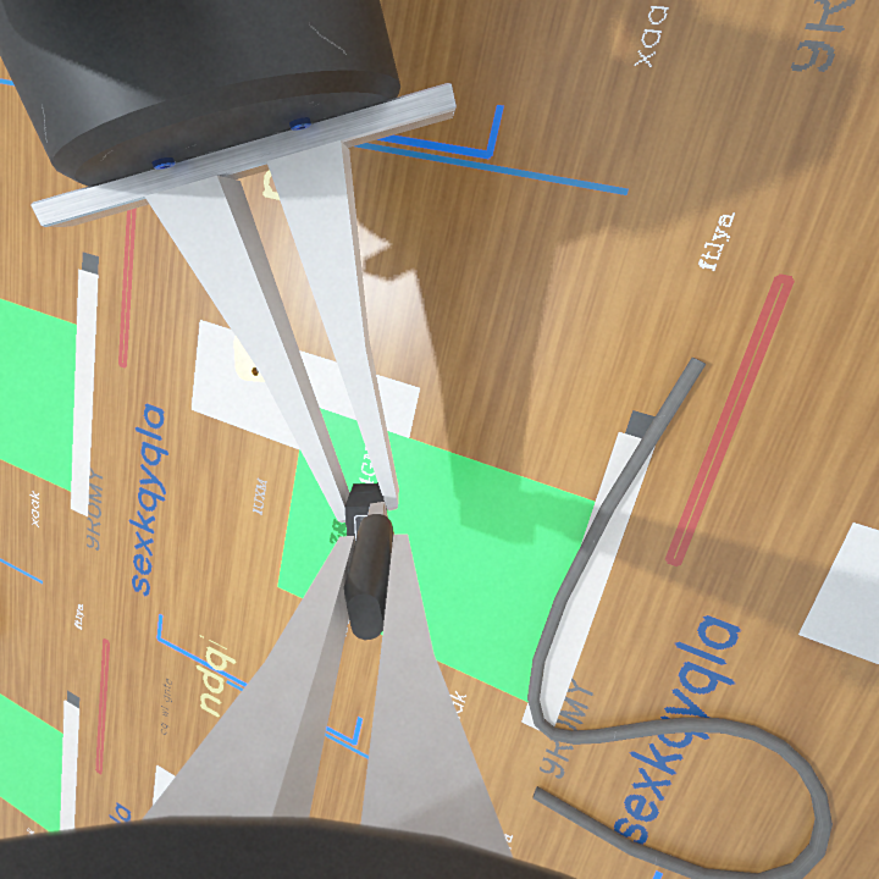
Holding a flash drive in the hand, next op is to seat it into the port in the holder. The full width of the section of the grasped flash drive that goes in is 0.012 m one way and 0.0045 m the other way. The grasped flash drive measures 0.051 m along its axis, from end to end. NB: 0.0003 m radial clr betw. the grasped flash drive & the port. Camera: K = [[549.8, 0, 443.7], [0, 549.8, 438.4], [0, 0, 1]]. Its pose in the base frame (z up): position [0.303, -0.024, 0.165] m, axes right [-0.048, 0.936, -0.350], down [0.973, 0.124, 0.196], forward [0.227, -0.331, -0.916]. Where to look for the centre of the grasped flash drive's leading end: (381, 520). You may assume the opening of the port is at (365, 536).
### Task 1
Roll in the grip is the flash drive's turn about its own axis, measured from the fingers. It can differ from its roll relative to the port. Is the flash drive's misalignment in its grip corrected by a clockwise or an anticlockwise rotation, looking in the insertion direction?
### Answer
Clockwise
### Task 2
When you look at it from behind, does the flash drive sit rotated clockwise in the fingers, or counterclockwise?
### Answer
counterclockwise
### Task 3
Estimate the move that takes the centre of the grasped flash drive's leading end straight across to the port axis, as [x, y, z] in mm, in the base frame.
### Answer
[5.0, -4.3, 1.9]
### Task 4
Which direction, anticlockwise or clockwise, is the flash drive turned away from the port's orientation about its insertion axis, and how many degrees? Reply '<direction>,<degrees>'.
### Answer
anticlockwise,7.0
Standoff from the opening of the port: 0.3 mm
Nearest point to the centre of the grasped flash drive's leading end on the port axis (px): (364, 536)
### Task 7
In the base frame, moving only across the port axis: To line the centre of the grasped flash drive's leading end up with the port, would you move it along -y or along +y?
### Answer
-y
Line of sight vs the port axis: 23.8°
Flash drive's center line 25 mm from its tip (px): (374, 559)
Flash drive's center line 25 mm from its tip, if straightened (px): (375, 557)
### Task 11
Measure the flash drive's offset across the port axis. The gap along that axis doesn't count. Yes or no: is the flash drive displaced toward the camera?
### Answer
Yes
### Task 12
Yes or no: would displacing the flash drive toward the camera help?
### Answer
No
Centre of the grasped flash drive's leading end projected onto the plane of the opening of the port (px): (381, 520)
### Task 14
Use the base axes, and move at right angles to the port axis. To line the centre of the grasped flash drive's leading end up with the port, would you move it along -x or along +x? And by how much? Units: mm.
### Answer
5.0 mm +x
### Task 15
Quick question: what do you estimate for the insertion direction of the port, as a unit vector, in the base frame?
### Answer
[0.00, -0.40, -0.92]
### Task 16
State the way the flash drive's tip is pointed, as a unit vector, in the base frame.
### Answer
[-0.02, -0.39, -0.92]
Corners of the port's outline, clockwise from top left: (355, 516), (372, 516), (374, 555), (357, 555)
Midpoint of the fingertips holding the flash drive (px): (375, 554)
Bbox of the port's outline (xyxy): [355, 516, 374, 555]
